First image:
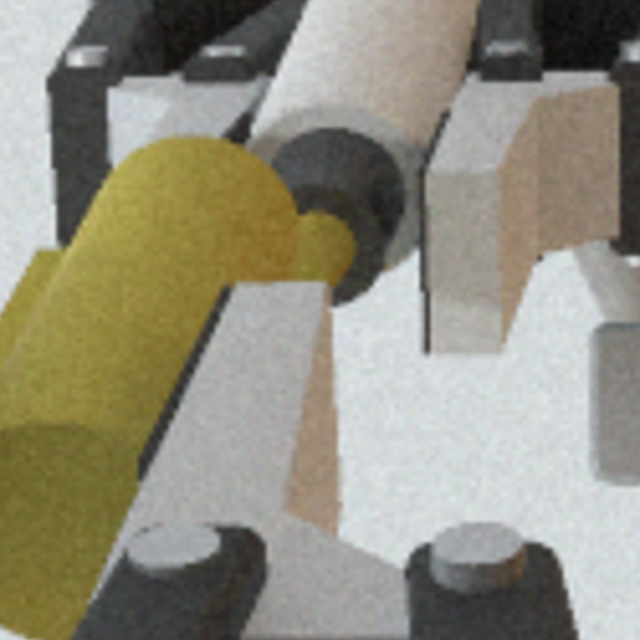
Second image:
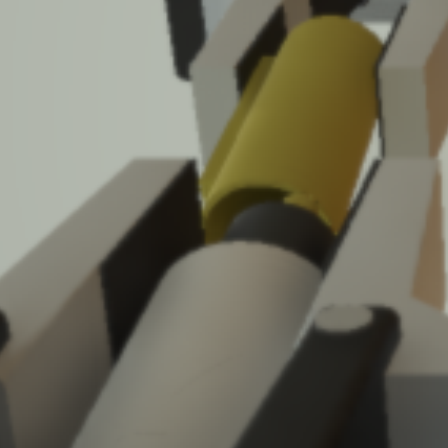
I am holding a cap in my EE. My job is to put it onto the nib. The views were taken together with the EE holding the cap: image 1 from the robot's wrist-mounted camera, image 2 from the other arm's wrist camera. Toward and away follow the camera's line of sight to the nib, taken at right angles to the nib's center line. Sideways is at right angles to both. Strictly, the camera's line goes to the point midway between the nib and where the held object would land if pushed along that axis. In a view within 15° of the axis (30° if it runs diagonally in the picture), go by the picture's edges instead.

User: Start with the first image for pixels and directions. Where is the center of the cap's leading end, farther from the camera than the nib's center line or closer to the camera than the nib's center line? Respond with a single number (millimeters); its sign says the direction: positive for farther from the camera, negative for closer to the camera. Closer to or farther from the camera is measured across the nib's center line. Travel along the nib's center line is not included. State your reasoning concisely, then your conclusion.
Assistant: The first image: leading end at (198, 227), nib at (305, 286)
The second image: leading end at (266, 237), nib at (300, 209)
Let g be the gap along the axis, d the offset away from the first image's camera, and s the offset to the right in the first image
s ≈ -10.4 mm
In the first image it looks -2.1 mm out along the axis: 0.44 g + 0.9 d + 0.05 s = -2.1
In the second image it looks -2.5 mm across the axis (right is positive): -0.74 d + 0.67 s = -2.5
Solving: g = 8.8 mm, d = -6.0 mm
Final answer: -6.0

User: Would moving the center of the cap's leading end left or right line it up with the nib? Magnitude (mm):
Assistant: right, 10.4 mm

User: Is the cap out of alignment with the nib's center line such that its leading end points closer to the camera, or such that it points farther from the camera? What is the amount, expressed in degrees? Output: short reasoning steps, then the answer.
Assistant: If it were straight, the cap would be seen about 26° from end-on
It's seen about 28° from end-on
Its rear end leans 28 - 26 = 2° farther from the camera, so its leading end points closer to the camera
Final answer: closer, 2°
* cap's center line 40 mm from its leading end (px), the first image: (91, 478)
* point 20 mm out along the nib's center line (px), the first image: (271, 389)
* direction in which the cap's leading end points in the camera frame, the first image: [0.00, -0.40, 0.92]
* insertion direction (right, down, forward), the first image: [0.00, -0.37, 0.93]
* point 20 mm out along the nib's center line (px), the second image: (333, 128)
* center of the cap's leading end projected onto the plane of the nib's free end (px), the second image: (249, 276)
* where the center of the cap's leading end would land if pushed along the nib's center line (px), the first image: (216, 188)
